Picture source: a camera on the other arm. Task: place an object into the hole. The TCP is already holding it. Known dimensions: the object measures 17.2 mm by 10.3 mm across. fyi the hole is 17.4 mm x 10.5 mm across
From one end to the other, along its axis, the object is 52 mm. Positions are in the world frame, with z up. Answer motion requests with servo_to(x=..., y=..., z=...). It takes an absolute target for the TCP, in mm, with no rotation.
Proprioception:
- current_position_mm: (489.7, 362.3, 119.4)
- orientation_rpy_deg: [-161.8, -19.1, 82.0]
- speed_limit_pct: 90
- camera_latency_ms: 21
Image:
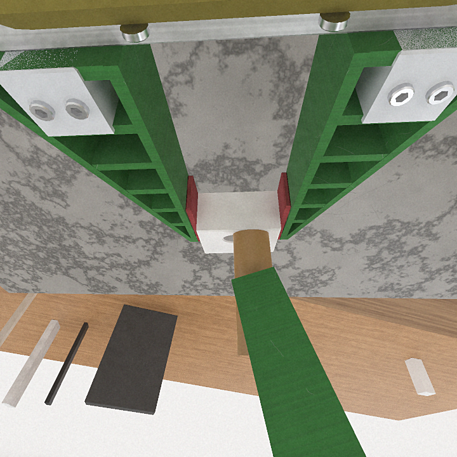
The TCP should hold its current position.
servo_to(x=489.7, y=362.3, z=119.4)
